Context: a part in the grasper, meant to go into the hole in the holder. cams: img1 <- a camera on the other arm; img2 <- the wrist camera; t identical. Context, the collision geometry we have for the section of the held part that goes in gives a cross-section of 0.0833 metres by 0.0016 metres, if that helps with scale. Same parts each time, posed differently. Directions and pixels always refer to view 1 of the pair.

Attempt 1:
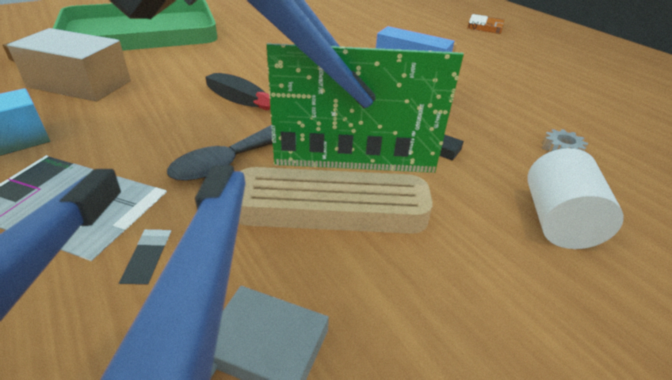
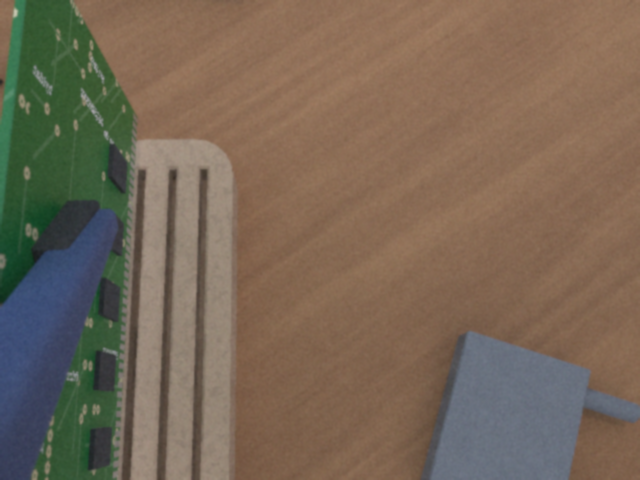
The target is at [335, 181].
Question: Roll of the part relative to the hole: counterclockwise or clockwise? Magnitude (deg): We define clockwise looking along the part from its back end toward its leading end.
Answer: 0 degrees
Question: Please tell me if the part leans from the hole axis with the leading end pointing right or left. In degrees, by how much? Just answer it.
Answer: 0 degrees
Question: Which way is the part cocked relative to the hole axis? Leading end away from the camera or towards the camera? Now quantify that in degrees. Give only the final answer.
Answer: 0 degrees
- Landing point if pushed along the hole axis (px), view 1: [353, 182]

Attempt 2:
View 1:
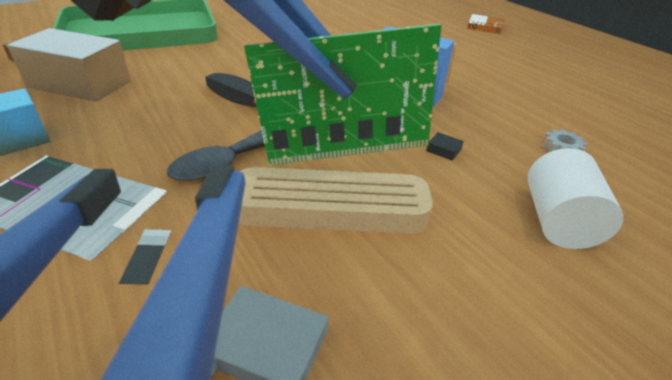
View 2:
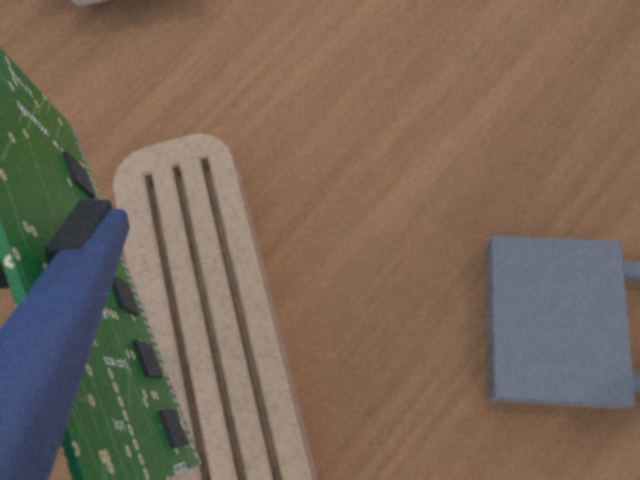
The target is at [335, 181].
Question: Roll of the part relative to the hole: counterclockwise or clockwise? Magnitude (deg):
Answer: Counterclockwise, 9 degrees
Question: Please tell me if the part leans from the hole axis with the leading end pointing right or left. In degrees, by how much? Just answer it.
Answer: Right, 6 degrees
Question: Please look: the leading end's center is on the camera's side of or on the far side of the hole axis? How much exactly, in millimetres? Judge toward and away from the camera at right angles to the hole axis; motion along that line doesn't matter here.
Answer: Far side, 5 mm
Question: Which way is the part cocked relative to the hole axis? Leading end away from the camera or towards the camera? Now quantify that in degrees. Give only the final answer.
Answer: Away, 3 degrees
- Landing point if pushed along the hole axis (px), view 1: [347, 177]

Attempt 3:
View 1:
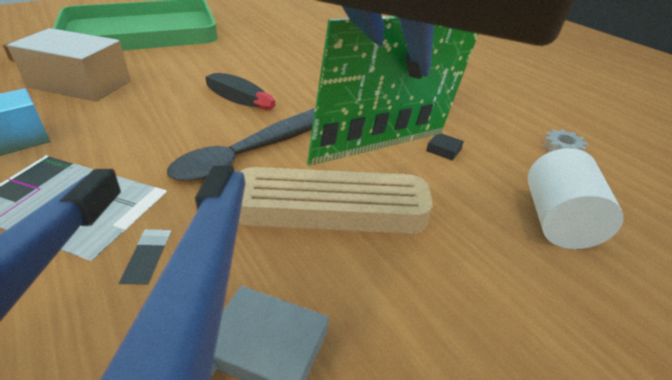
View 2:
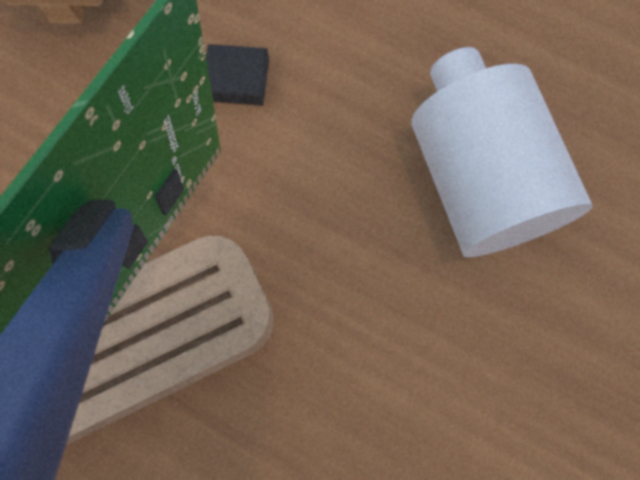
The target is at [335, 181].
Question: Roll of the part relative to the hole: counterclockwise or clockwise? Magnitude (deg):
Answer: Counterclockwise, 35 degrees
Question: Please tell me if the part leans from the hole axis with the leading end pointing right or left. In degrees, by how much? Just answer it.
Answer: Left, 7 degrees
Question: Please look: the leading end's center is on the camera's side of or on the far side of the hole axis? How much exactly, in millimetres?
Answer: Camera's side, 1 mm
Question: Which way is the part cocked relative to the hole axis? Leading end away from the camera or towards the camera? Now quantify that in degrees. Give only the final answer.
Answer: Towards, 1 degree
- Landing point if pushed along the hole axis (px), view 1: [375, 186]

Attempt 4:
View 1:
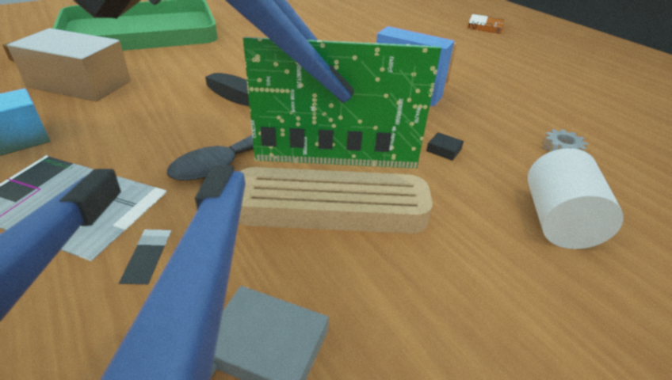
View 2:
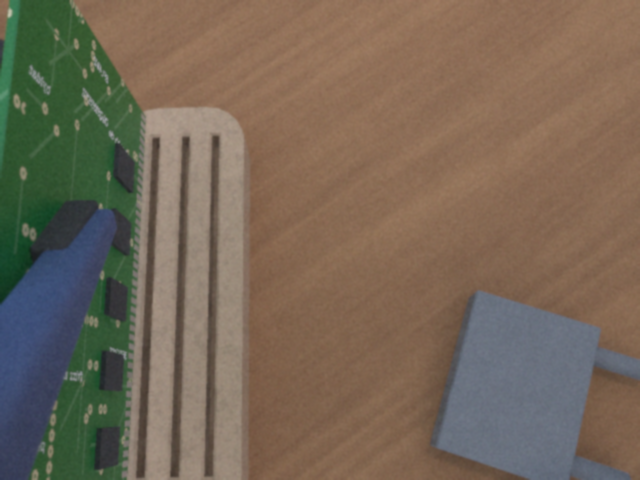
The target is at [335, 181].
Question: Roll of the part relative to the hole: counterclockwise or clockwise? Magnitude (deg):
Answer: 0 degrees
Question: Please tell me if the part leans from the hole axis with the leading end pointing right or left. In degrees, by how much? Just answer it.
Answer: 0 degrees
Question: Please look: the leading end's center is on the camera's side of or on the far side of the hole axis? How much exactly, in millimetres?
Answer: 0 mm
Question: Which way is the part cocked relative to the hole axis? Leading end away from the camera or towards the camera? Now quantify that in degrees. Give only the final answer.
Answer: 0 degrees
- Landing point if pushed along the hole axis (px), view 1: [335, 181]

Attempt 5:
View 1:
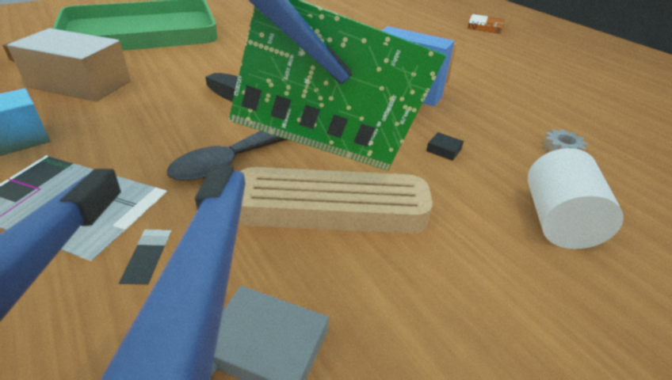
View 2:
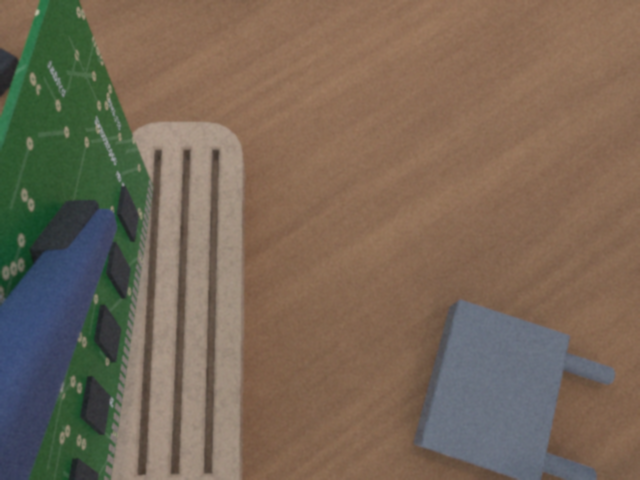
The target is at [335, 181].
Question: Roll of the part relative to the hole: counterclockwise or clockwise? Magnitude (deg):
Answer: 0 degrees
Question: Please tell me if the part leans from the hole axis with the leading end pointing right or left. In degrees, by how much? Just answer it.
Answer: Left, 17 degrees
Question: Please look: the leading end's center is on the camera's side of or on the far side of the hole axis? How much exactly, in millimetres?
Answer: 0 mm
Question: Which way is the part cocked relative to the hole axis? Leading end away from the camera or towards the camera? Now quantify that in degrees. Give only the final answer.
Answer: Towards, 4 degrees
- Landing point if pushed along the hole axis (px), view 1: [310, 180]

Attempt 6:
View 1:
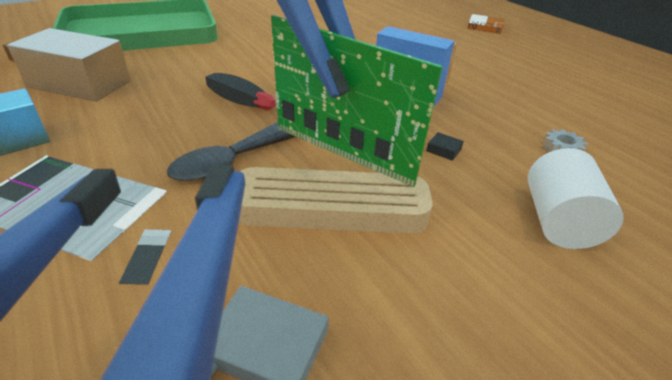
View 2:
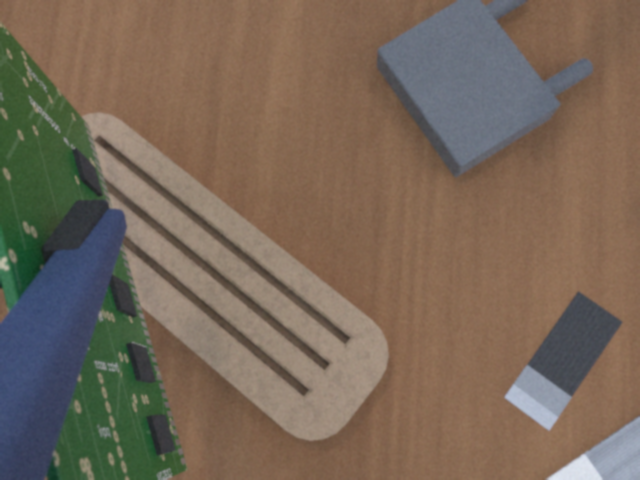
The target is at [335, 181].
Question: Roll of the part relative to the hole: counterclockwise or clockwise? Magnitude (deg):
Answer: Clockwise, 31 degrees
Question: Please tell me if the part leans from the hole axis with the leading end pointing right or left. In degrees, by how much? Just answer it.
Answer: 0 degrees
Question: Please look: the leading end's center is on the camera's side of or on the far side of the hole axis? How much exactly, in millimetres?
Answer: Far side, 6 mm
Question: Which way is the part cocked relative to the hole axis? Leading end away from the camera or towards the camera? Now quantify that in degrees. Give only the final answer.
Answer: Away, 4 degrees
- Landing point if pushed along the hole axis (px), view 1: [341, 175]
